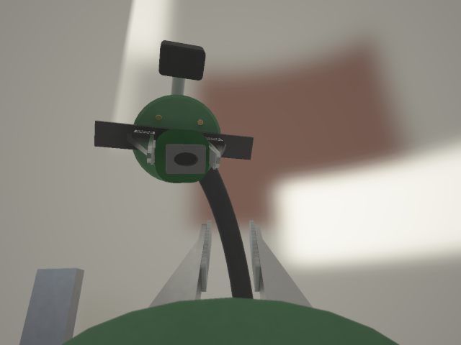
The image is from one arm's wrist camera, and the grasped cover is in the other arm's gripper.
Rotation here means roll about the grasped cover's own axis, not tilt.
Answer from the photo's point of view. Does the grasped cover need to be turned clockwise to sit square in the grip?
yes
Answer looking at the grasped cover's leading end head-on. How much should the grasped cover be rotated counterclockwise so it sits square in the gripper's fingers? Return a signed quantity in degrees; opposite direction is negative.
-4
